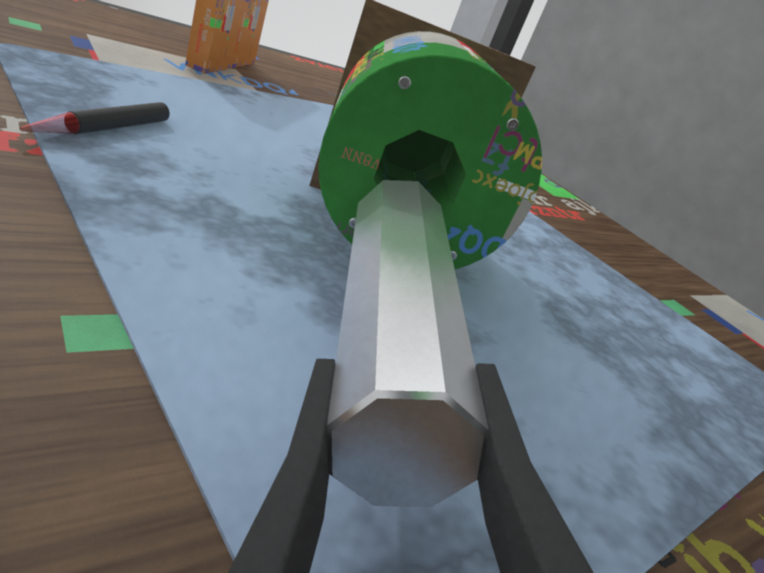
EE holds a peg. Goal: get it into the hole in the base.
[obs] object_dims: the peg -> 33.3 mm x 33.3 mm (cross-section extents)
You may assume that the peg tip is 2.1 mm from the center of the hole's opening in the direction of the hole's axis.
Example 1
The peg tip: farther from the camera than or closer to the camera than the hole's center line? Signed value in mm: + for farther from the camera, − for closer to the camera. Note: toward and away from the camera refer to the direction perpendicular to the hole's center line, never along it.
+16.4
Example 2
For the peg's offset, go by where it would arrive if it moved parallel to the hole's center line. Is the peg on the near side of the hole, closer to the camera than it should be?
No
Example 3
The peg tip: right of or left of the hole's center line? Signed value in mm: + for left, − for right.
+9.8
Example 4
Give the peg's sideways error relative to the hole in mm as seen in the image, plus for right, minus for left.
-9.8 mm
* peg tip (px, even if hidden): [398, 219]
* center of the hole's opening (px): [419, 176]
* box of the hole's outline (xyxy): [375, 131, 464, 217]
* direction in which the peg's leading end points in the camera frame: [0.01, -0.50, 0.87]
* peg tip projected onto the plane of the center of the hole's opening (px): [398, 217]
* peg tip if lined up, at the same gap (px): [420, 178]
